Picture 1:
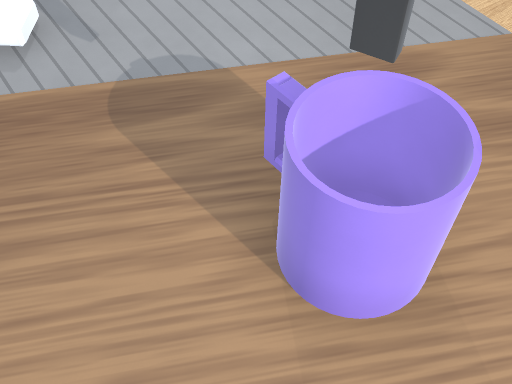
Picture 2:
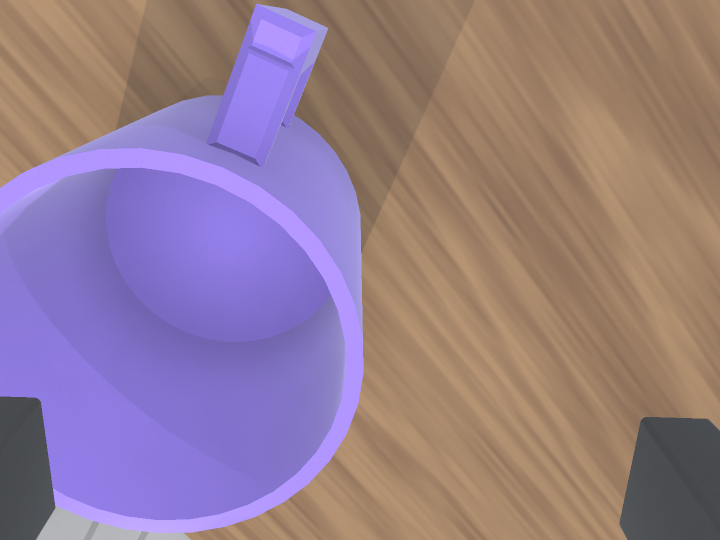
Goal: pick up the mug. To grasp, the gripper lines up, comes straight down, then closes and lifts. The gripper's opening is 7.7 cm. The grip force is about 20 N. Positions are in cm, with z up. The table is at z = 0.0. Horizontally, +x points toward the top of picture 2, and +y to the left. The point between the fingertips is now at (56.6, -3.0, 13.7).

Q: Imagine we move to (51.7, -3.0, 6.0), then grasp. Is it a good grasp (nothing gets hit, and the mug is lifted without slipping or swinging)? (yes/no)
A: no

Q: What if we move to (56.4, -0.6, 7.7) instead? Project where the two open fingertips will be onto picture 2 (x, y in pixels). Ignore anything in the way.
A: (54, 299) and (412, 311)
